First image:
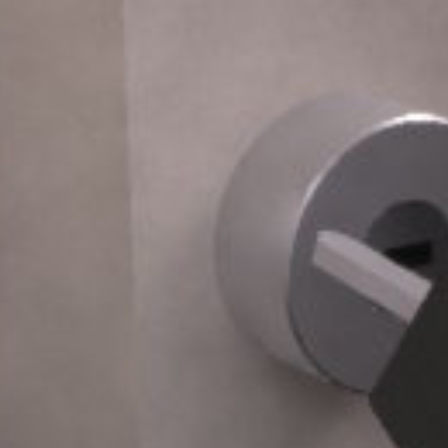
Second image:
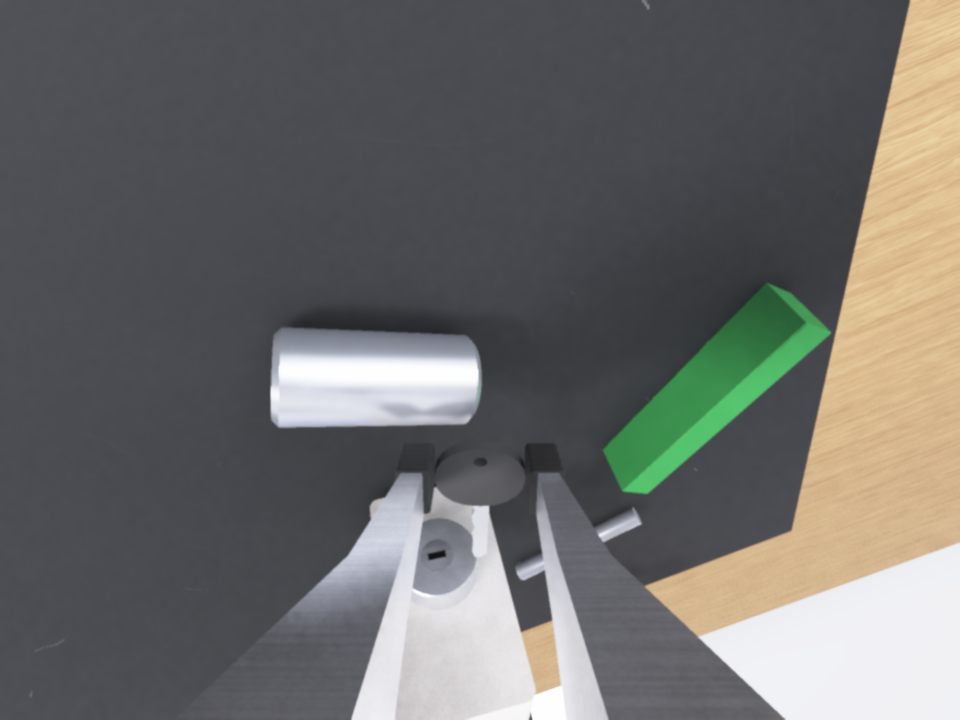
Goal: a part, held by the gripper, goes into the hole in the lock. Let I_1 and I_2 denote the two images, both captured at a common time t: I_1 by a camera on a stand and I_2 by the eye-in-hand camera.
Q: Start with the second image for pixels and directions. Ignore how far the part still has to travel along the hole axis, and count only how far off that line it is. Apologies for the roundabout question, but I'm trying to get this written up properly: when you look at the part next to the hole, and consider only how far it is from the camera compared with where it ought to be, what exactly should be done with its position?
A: Move it farther from the camera
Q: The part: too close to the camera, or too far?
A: Too close
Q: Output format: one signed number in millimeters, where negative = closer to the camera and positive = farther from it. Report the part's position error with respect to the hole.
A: -4.2
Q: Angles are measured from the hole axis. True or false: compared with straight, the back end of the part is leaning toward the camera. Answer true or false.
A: false
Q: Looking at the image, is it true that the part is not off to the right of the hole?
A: No
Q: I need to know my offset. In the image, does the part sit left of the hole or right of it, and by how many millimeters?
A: Right of it, 14.7 mm
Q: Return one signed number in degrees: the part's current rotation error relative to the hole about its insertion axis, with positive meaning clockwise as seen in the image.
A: 13
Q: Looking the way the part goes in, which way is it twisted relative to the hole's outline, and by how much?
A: Clockwise, 13°
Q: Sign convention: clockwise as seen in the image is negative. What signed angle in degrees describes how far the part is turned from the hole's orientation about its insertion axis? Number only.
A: -13
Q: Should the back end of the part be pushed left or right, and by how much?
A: Left, 2°
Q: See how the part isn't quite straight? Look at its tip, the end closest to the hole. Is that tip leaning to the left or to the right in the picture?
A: Left
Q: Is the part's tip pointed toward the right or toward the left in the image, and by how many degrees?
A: Toward the left, 2°
